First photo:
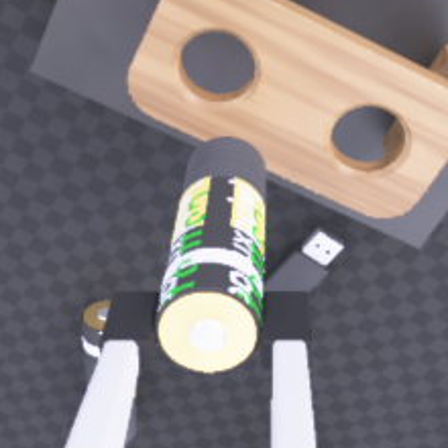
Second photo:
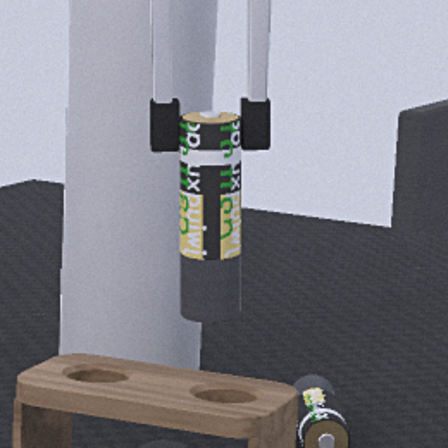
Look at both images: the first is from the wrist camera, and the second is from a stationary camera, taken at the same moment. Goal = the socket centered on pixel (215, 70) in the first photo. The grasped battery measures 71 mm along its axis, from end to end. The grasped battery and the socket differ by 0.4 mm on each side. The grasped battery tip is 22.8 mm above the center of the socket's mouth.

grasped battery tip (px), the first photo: (226, 171)
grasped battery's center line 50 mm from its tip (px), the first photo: (214, 276)
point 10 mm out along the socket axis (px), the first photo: (211, 85)
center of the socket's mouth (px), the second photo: (226, 392)
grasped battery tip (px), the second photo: (210, 314)
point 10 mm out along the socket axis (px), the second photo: (228, 364)
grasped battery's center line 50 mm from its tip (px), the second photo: (210, 174)
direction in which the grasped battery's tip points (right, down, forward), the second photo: [-0.01, 0.96, 0.27]
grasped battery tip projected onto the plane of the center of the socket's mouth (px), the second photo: (207, 377)
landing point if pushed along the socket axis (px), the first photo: (235, 130)
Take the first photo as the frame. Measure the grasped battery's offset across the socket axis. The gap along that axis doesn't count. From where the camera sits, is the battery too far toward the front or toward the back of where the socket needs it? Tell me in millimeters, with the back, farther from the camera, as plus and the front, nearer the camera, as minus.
+17 mm
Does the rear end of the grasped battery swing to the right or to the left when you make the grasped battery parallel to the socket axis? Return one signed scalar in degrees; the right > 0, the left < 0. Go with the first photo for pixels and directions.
-2
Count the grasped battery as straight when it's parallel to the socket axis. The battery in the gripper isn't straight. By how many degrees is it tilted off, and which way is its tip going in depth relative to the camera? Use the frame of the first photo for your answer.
5°, tip away from the camera
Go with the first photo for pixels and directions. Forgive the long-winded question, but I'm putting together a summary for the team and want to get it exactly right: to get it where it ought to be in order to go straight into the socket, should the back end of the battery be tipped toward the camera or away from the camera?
Away
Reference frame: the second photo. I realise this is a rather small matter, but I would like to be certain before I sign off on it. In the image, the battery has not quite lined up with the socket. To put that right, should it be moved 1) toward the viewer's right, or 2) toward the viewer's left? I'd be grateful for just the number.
1
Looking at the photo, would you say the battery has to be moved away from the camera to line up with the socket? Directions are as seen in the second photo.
No
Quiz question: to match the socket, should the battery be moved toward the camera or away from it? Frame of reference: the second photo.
Toward it
